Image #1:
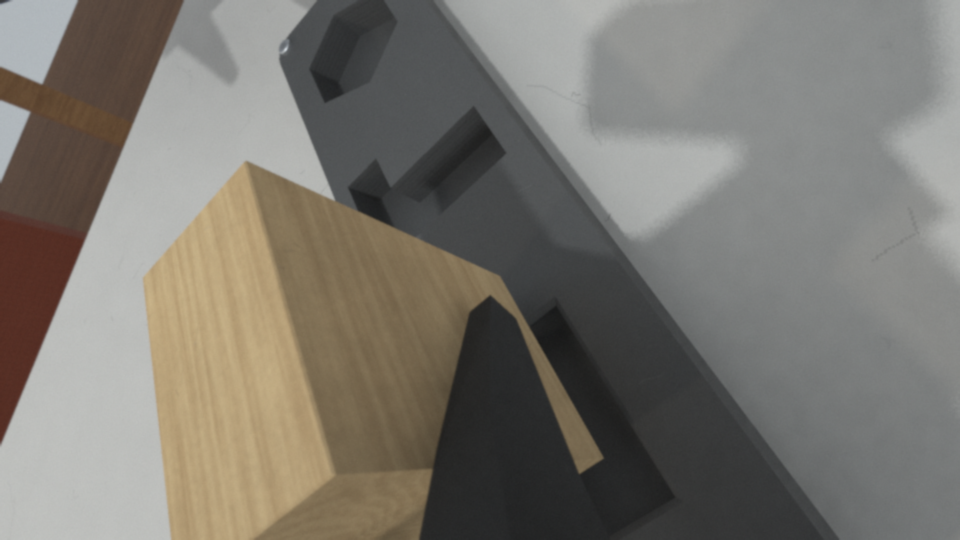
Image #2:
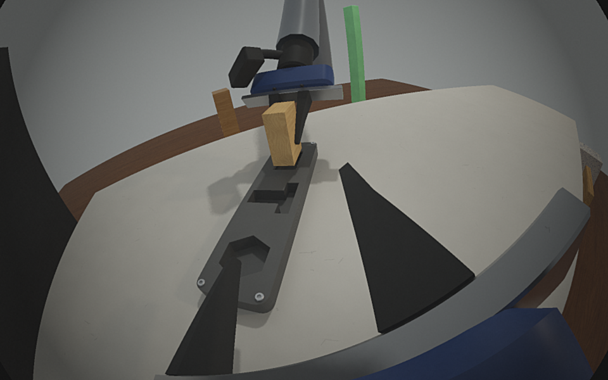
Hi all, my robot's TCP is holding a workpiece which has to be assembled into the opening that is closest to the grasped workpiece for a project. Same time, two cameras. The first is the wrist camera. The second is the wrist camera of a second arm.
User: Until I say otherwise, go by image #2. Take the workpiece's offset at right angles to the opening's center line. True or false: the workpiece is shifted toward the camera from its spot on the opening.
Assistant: True

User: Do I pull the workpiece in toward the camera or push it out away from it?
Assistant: Push it out away from the camera, 9.4 mm.

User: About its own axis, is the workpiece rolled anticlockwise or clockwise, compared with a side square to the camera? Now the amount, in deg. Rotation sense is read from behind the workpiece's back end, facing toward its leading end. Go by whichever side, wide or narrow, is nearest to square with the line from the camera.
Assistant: Clockwise, 19.4°

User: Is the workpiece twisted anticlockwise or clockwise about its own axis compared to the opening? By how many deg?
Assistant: 0.0°
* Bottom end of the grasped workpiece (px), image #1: (501, 391)
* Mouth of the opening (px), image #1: (556, 425)
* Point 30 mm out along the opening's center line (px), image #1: (469, 422)
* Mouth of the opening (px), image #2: (289, 159)
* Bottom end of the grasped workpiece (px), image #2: (288, 156)
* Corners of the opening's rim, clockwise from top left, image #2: (283, 152), (302, 151), (295, 168), (274, 169)
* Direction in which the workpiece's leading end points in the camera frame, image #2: [0.14, 0.80, 0.58]
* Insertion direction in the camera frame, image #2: [0.13, 0.81, 0.58]
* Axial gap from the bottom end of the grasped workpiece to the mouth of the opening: 9.1 mm
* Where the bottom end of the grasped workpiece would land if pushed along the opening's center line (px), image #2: (289, 163)
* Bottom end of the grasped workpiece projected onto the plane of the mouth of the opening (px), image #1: (524, 394)

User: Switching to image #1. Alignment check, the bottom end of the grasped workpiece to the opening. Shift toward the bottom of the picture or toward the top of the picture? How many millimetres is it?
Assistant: Down, 5.5 mm

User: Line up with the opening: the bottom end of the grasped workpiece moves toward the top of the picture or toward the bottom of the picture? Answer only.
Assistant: Down
